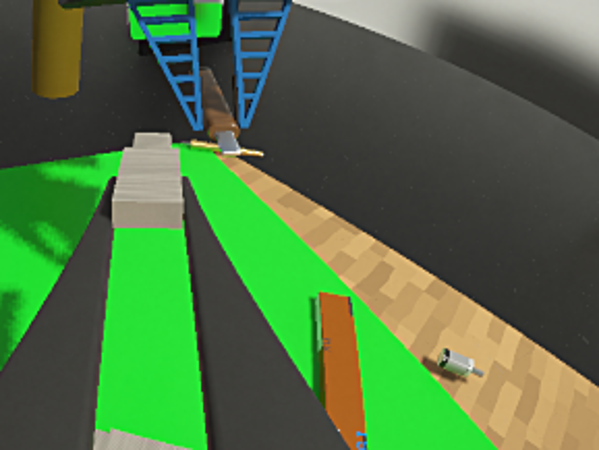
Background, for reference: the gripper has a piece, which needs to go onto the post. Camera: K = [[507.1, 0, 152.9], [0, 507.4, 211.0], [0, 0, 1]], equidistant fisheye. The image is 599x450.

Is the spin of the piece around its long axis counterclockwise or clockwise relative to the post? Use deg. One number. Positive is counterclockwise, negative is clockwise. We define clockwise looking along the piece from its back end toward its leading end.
-4

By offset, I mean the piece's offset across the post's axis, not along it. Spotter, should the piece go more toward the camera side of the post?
No

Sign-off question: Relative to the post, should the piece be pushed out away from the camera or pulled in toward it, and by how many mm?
Out away from the camera, 11.4 mm

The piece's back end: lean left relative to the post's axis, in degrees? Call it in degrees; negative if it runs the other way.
1

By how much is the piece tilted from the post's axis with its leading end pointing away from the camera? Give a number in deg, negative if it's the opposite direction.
5

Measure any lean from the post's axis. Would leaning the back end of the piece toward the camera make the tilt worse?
Yes

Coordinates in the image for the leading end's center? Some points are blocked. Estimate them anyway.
(152, 142)

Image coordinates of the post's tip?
(231, 154)

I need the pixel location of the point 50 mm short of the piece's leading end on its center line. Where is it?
(148, 195)

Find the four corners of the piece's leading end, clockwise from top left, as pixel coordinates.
(134, 132), (170, 133), (170, 152), (135, 151)

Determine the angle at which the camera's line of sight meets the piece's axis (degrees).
17°

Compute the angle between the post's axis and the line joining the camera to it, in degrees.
25°

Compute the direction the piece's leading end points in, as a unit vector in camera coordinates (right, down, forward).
[0.02, -0.43, 0.90]

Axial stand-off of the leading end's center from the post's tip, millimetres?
0.6 mm

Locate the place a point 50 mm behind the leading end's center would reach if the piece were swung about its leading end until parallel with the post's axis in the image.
(153, 207)

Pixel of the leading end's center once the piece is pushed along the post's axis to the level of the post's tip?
(152, 141)
